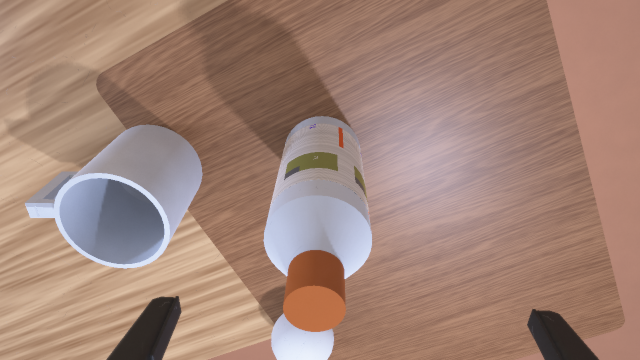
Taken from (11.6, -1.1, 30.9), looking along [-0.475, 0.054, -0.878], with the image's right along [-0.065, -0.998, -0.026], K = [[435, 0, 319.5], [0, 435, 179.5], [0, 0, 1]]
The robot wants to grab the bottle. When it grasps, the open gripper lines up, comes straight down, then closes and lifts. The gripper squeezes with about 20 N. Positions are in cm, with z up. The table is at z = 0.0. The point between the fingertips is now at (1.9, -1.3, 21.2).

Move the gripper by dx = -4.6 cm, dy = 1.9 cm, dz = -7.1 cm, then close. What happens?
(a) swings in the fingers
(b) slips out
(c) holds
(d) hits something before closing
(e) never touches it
c
